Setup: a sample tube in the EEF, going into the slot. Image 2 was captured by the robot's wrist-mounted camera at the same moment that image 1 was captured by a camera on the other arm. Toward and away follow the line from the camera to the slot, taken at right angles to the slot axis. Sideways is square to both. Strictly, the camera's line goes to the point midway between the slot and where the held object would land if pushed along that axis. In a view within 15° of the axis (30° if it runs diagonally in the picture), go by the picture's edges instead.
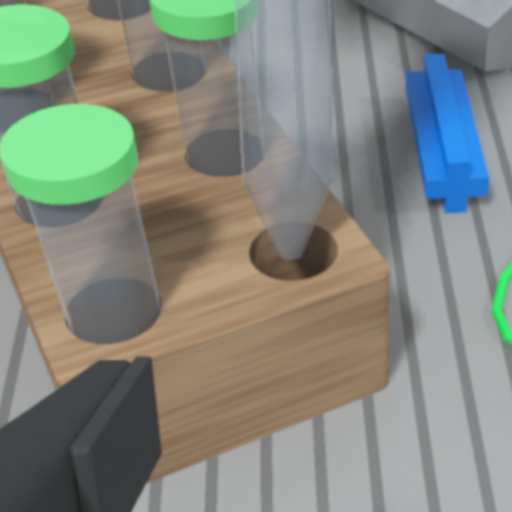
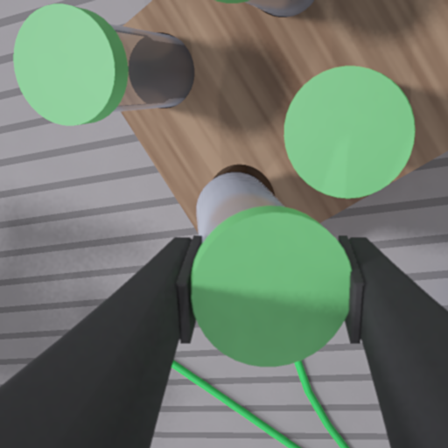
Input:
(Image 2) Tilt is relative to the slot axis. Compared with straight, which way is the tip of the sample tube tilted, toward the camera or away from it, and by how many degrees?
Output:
Away from the camera, 22°
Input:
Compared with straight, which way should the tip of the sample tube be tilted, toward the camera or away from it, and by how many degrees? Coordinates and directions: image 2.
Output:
Toward the camera, 22°
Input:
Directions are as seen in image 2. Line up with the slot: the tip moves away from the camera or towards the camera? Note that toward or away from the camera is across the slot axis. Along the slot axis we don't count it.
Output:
towards
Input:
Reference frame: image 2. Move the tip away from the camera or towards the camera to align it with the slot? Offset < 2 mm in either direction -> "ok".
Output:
towards
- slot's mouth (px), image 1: [293, 250]
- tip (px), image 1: [290, 256]
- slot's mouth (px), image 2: [241, 199]
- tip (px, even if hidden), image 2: [229, 199]
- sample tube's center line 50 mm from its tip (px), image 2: [244, 230]
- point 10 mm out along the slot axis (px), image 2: [232, 205]
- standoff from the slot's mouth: 1.4 mm
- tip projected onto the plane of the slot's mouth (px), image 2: [230, 198]
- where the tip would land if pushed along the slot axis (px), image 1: [290, 259]
